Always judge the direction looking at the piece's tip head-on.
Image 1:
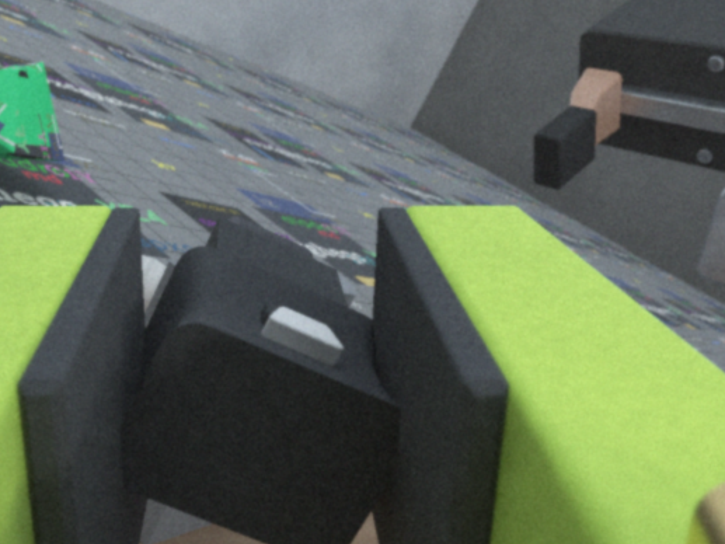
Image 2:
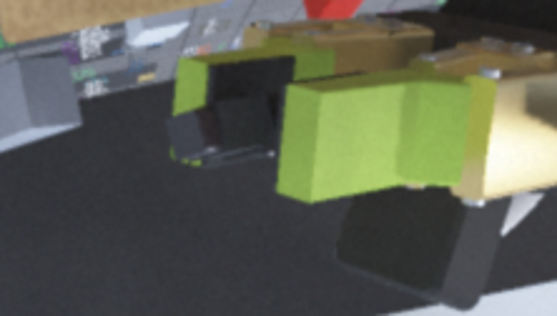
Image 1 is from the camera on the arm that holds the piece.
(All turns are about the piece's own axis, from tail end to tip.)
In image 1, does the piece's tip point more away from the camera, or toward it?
away

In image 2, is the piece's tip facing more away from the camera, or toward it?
toward

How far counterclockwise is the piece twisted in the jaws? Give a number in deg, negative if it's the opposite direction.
+26
